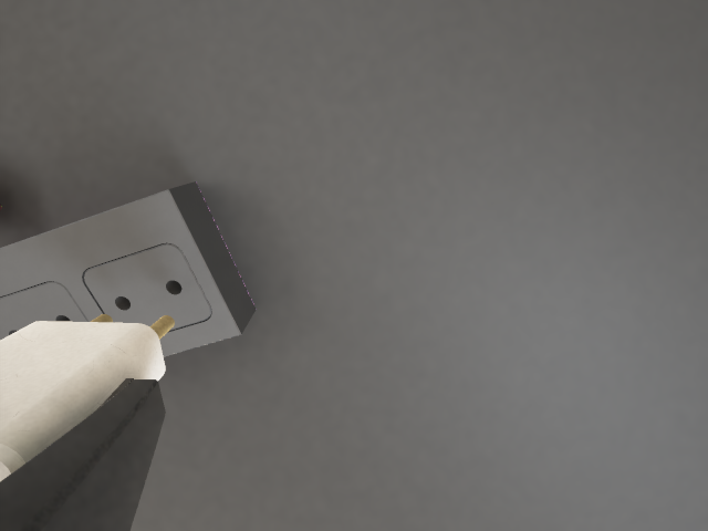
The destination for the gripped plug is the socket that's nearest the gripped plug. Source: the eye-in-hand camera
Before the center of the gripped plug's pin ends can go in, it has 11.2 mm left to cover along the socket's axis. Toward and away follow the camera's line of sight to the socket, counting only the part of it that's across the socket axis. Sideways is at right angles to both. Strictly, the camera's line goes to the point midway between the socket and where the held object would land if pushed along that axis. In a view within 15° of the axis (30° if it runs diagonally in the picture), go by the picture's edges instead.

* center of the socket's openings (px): x=148, y=295
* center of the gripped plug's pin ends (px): x=137, y=320
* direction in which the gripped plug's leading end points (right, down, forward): [0.04, -0.33, 0.94]
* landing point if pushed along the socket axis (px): x=157, y=303
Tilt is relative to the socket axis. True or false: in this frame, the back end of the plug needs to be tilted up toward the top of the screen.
False
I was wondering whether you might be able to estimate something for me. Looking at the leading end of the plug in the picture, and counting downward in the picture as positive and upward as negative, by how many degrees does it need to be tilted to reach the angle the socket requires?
-2°
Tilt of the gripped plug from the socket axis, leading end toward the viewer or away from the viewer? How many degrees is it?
toward, 1°
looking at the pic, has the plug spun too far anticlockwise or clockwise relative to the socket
clockwise
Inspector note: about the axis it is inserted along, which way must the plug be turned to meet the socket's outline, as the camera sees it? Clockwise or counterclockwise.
counterclockwise
